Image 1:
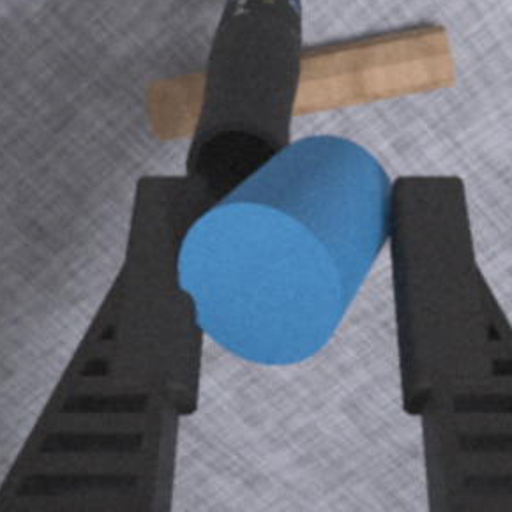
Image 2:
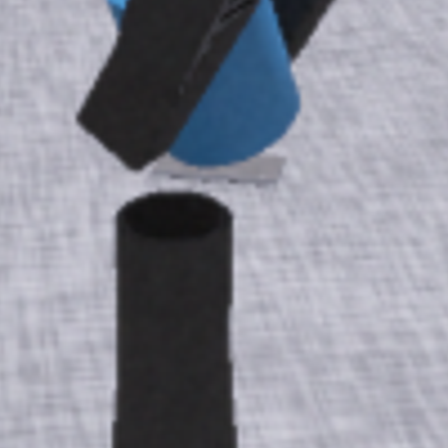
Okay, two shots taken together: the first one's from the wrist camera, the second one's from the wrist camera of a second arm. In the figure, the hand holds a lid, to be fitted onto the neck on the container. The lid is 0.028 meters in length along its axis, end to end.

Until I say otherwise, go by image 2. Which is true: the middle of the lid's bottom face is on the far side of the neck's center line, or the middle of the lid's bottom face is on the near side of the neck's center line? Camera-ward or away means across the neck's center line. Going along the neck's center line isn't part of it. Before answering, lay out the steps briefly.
Image 2: leading end at (230, 118), neck at (173, 216)
Image 1: leading end at (329, 200), neck at (237, 169)
Let g be the gap along the axis, d the offset away from image 2's camera, and s the offset to the right in image 2
s ≈ 8.1 mm
In image 2 it looks 14.0 mm out along the axis: 0.88 g + 0.47 d - 0.01 s = 14.0
In image 1 it looks 2.4 mm out along the axis: 0.47 g - 0.58 d + 0.66 s = 2.4
Solving: g = 9.3 mm, d = 12.6 mm
=> Far side
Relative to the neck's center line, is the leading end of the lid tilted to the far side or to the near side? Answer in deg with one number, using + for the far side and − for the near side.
14
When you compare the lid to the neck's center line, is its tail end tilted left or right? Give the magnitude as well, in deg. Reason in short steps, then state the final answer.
Leading end at (230, 118)
10 mm back along its center line: (211, 65)
If it were straight, that would be at (231, 54)
The difference has a component of 19.9 px left
At about 7.06 px/mm, that's 19.9 / 7.06 = 2.8 mm
Its tail end leans asin(2.8 / 10) = 16° that way, so its leading end points right
=> 16 degrees left
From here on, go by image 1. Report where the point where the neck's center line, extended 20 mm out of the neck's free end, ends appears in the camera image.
(226, 236)
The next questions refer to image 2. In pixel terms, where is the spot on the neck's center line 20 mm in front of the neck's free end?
(173, 86)
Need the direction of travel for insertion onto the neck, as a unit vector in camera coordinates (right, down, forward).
[0.04, 0.80, 0.59]
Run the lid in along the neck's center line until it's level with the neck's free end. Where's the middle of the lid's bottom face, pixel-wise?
(229, 176)
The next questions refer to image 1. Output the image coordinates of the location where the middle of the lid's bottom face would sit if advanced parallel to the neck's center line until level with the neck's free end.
(327, 171)
